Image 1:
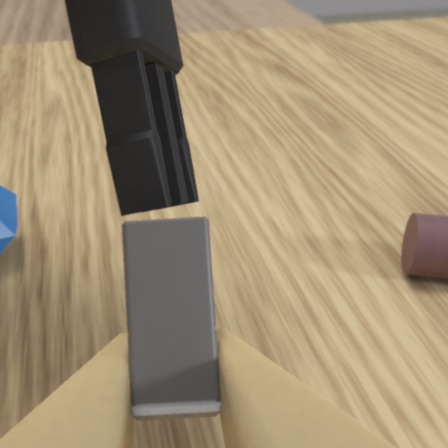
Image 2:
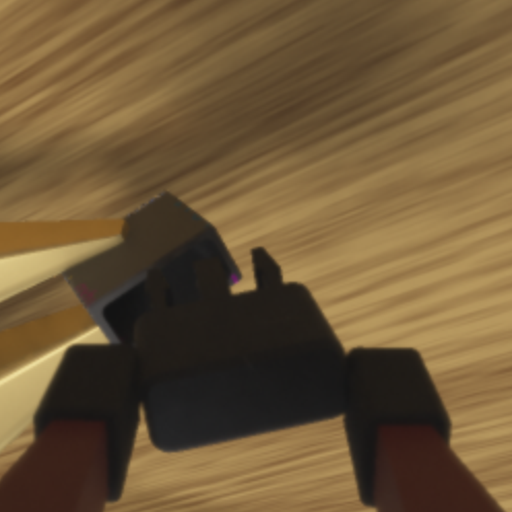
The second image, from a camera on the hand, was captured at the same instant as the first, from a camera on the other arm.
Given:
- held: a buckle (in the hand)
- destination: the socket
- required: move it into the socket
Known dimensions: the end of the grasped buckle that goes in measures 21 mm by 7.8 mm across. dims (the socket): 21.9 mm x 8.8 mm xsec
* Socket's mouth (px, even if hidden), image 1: (165, 233)
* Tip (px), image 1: (163, 208)
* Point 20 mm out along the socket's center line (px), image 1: (158, 107)
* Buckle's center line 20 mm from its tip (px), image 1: (139, 85)
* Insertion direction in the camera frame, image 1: [0.06, 0.99, -0.10]
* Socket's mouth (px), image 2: (167, 293)
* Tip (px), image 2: (209, 280)
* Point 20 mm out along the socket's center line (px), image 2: (208, 335)
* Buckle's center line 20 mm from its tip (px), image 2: (223, 323)
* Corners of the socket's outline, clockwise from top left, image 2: (98, 310), (210, 235), (234, 276), (125, 350)
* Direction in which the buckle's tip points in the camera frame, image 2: [-0.11, -0.38, 0.92]
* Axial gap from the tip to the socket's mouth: 5 mm
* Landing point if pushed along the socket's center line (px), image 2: (198, 271)
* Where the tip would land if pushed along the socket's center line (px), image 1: (165, 240)

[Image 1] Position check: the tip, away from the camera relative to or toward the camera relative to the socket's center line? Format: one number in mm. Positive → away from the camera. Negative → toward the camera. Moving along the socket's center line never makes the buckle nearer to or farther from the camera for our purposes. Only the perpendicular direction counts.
+6

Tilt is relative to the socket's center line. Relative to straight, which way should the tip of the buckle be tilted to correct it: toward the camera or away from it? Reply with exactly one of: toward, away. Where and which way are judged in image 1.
toward

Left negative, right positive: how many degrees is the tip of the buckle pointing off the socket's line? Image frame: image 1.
8°

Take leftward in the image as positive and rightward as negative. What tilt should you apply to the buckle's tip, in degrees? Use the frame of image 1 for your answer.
8°

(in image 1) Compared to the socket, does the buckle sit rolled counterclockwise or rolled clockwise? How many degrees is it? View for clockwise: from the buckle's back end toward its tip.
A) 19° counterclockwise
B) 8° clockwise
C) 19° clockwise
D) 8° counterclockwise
C

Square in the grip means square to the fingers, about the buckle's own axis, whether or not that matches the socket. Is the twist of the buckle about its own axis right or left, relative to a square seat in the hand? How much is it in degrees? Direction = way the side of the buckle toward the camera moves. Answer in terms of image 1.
11° right
